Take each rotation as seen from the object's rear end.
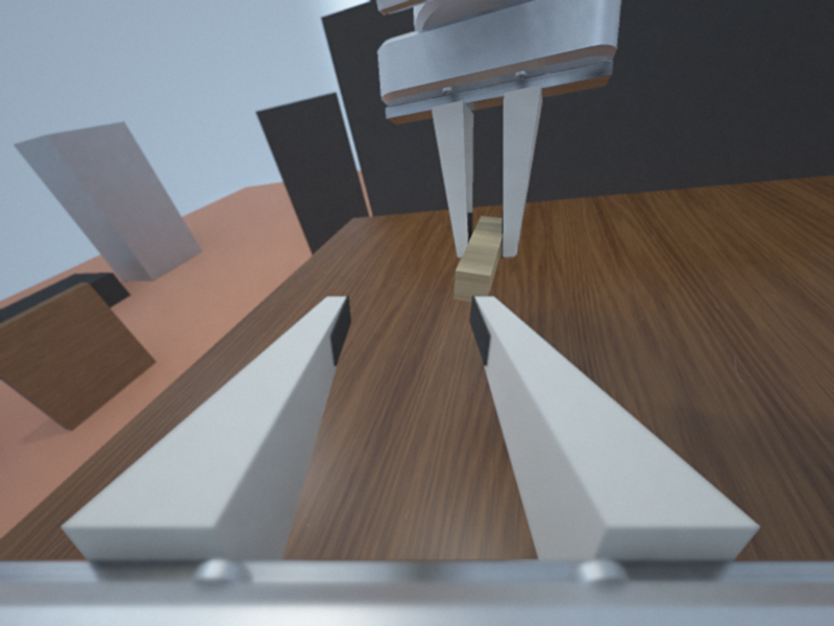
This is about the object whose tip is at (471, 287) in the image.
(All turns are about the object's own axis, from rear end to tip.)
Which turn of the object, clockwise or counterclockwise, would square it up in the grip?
Clockwise
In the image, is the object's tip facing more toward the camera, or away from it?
Toward
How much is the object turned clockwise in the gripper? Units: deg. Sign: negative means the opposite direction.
-10
